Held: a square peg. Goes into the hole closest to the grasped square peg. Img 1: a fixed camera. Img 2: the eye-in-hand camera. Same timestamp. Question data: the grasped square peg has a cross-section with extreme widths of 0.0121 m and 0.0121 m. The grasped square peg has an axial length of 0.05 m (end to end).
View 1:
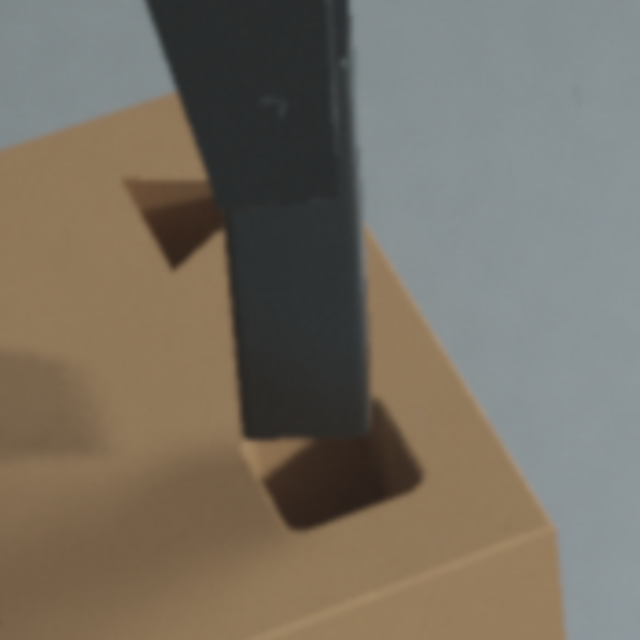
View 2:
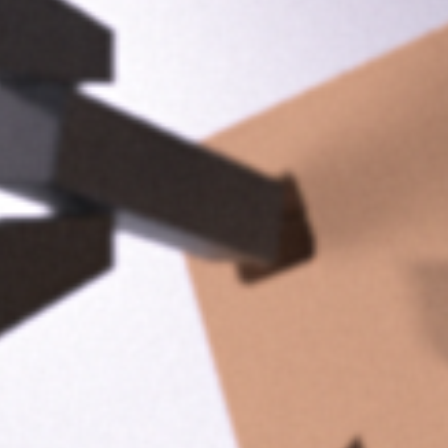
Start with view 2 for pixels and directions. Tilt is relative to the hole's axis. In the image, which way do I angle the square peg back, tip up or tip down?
Tip up

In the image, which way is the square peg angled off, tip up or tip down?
Tip down

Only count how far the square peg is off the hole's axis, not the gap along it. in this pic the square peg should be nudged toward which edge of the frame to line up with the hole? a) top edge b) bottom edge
b

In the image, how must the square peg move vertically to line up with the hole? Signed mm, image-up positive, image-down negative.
-1 mm

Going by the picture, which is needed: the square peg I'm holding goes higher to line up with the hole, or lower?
lower

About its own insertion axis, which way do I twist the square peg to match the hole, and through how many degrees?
Counterclockwise, through 22 degrees.

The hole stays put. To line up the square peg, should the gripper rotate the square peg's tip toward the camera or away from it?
Rotate the tip 4° away from the camera.

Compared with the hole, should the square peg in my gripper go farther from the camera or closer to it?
It should go farther from the camera.

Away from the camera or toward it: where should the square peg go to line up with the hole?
Away from it
